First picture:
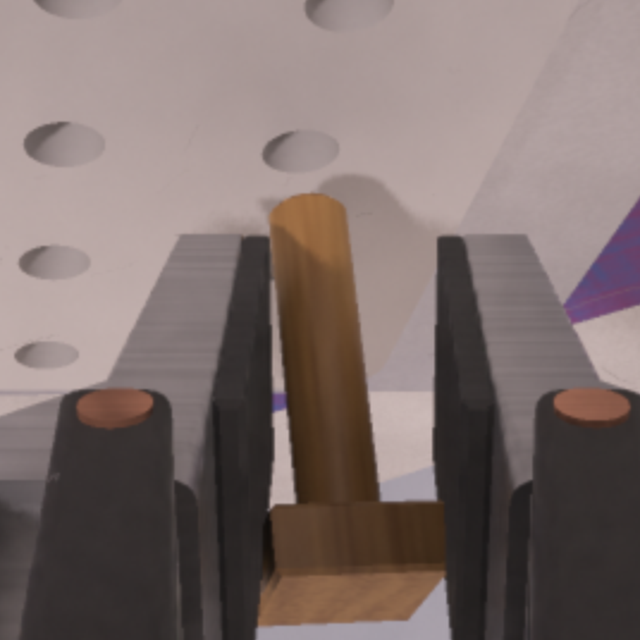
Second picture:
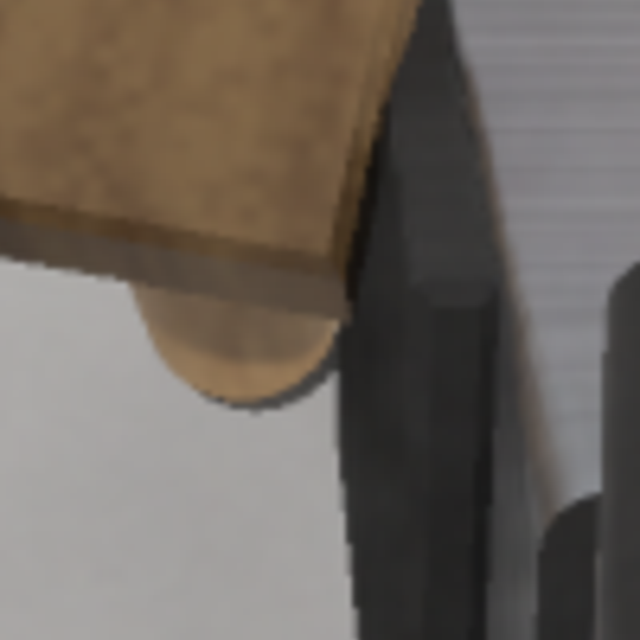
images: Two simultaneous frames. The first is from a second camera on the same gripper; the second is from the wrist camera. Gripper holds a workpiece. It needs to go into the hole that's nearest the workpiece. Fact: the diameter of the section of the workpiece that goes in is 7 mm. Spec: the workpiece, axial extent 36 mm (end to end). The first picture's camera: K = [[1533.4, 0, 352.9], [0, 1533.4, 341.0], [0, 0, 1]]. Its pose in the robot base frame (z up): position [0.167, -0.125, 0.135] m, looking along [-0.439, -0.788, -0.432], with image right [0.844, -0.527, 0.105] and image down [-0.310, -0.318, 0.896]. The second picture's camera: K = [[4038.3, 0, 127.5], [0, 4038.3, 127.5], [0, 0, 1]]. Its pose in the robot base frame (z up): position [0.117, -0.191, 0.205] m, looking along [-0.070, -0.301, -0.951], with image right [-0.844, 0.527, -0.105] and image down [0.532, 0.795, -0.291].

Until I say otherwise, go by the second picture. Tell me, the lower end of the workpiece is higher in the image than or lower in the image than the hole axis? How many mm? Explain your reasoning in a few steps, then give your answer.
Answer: Tip at (243, 309), hole at (256, 318)
Gap along the axis ≈ 7.0 mm
Pushed straight in, it lands at (257, 355)
Its miss has a component of 37.4 px down in the image
Scale that way ≈ 25.75 px/mm
Offset = 37.4 / 25.75 = 1.5 mm
=> Lower, 1.5 mm
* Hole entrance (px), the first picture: (300, 152)
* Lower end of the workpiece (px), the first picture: (307, 209)
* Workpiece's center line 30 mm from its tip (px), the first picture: (340, 526)
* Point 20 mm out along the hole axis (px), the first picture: (321, 346)
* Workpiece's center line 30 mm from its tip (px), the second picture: (163, 55)
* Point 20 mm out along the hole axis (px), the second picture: (211, 169)
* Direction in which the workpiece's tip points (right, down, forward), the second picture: [0.10, 0.29, 0.95]
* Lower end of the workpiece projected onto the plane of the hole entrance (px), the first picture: (300, 143)
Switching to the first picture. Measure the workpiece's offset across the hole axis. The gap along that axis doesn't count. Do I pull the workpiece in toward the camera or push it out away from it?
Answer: Push it out away from the camera, 1.5 mm.
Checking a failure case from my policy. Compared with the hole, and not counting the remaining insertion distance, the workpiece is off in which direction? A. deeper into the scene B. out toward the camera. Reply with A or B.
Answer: B
